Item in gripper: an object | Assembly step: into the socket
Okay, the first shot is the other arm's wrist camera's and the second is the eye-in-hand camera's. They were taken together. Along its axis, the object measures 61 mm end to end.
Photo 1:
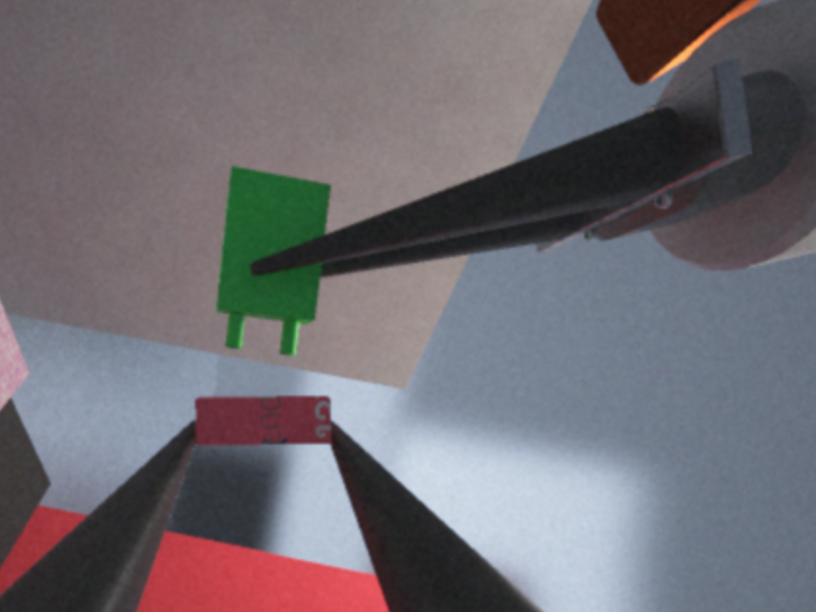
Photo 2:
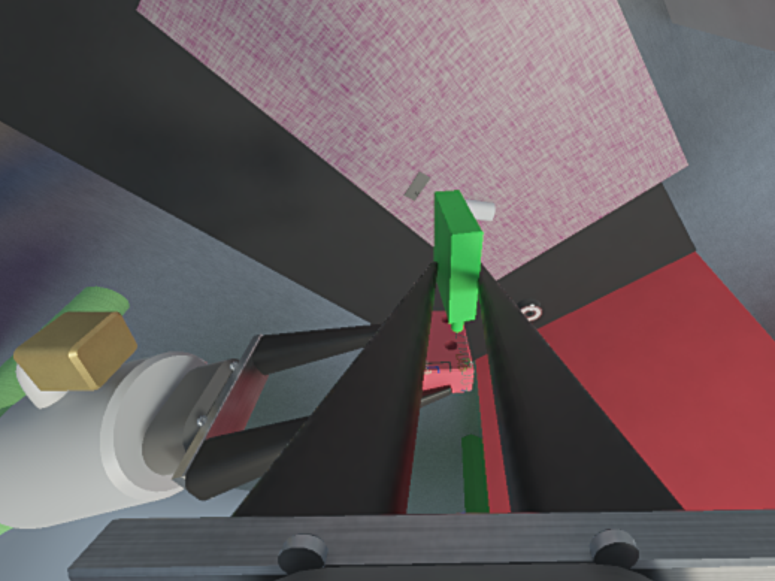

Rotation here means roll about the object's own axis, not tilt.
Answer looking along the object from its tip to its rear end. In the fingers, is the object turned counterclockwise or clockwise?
Clockwise
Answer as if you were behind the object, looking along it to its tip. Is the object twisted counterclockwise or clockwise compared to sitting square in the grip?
Counterclockwise
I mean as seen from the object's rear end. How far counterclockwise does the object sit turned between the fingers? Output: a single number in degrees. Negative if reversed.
14
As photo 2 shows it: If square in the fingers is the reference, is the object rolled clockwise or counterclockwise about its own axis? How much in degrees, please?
14° counterclockwise
